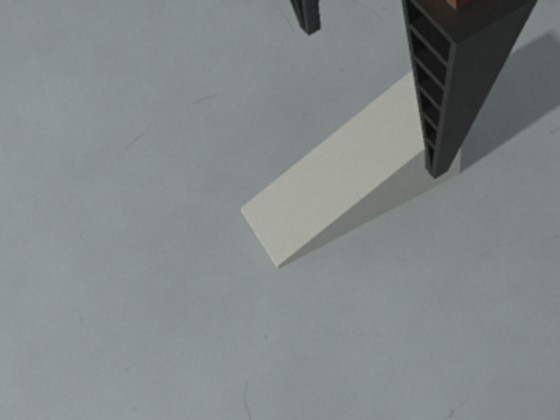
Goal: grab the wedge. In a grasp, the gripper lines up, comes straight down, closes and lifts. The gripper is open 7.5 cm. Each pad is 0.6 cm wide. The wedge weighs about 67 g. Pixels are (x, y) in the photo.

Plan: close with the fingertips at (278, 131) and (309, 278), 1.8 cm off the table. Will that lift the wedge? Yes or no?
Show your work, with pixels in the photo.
Way in: clear.
Between the pads: nothing. They close 0.3 cm short of it.
Answer: No
